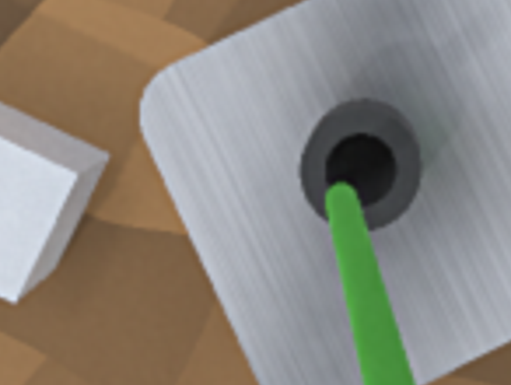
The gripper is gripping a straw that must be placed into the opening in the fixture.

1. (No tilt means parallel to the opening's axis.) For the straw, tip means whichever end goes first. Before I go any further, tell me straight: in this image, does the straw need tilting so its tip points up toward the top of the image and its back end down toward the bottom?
No

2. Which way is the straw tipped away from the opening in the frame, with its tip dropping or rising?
rising

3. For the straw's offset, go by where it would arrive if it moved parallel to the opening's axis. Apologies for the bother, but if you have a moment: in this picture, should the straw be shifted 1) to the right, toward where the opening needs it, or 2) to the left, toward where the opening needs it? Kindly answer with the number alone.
1

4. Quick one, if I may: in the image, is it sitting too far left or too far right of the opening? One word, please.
left

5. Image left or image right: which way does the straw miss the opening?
Image left

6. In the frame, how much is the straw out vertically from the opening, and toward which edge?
3.1 mm, toward the bottom edge

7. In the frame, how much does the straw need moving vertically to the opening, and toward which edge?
3.1 mm, toward the top edge

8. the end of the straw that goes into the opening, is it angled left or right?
left

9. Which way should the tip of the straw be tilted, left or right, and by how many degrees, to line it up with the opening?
Right, 8 degrees

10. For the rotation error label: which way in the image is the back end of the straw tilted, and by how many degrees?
Right, 8°
